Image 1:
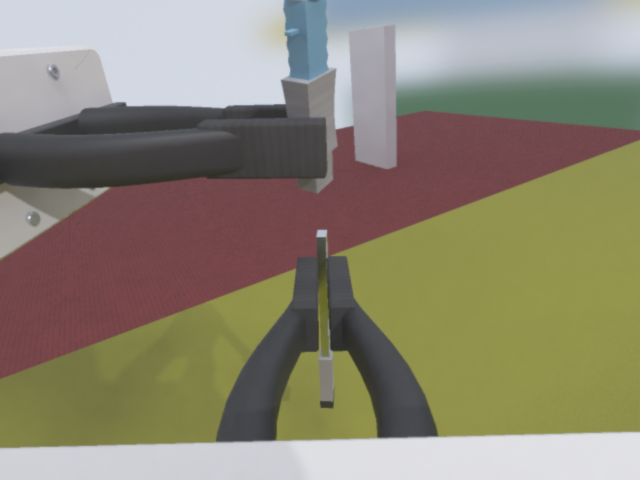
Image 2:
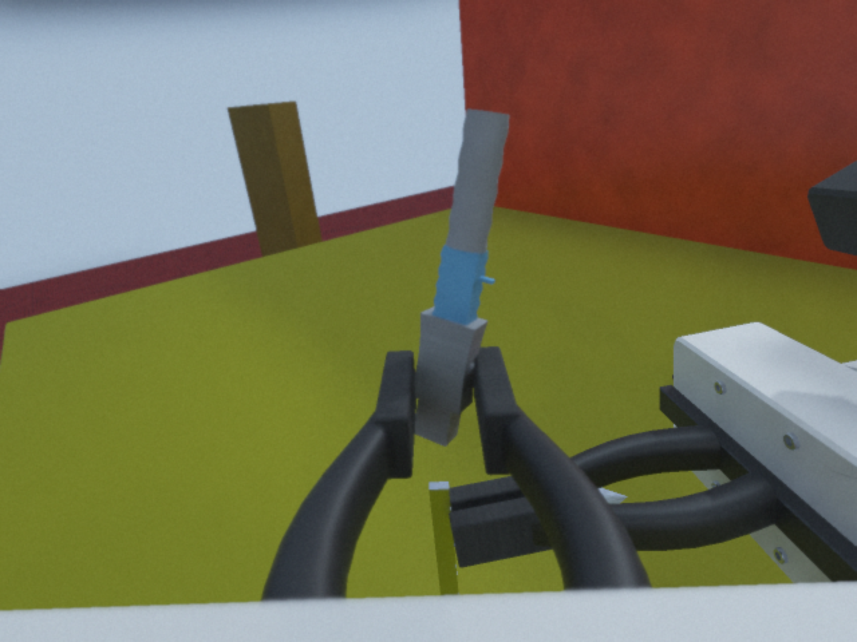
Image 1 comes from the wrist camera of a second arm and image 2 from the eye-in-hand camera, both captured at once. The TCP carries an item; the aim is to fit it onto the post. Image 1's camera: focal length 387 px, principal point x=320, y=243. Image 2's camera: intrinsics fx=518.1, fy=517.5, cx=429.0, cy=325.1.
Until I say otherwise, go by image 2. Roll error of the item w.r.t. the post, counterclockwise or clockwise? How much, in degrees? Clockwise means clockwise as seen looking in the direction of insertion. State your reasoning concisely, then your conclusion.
Across its leading end, its midline runs from x=419, y=427 to x=451, y=441
Matched to the post, that would run from x=416, y=432 to x=453, y=436
So it's rolled about 28° clockwise
So: 28° clockwise
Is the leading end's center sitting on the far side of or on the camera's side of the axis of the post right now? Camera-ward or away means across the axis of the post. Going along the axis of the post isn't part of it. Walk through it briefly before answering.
Image 2: leading end at x=435, y=434, post at x=438, y=485
Image 1: leading end at x=315, y=184, post at x=321, y=233
Let g be the gap along the axis, d the offset away from image 2's camera, and s the offset to the right in image 2
s ≈ 0.5 mm
In image 2 it looks 14.8 mm out along the axis: 0.78 g + 0.62 d = 14.8
In image 1 it looks -1.6 mm across the axis (right is positive): 1.0 d - 0.04 s = -1.6
Solving: g = 20.2 mm, d = -1.6 mm
So: camera's side
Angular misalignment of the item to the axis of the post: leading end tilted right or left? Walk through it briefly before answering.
Leading end at x=435, y=434
50 mm back along its center line: x=461, y=277
If it were straight, that would be at x=419, y=276
The difference has a component of 41.5 px right
At about 3.71 px/mm, that's 41.5 / 3.71 = 11.2 mm
Its back end leans asin(11.2 / 50) = 13° that way, so its leading end points left
So: left
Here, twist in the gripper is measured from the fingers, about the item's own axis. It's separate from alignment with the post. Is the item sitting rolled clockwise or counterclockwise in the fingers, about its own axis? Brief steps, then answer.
Across its leading end, its midline runs from x=419, y=427 to x=451, y=441
Square in the fingers, that would run from x=416, y=432 to x=453, y=436
So it's rolled about 28° clockwise
So: clockwise
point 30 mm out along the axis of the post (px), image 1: x=319, y=157
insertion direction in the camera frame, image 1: [0.03, 0.89, 0.45]
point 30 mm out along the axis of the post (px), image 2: x=430, y=404
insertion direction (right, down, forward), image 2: [0.09, 0.93, 0.36]
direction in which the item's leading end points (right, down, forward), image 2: [-0.14, 0.93, 0.35]
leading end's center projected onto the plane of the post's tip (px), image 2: x=440, y=488
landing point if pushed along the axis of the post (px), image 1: x=317, y=234
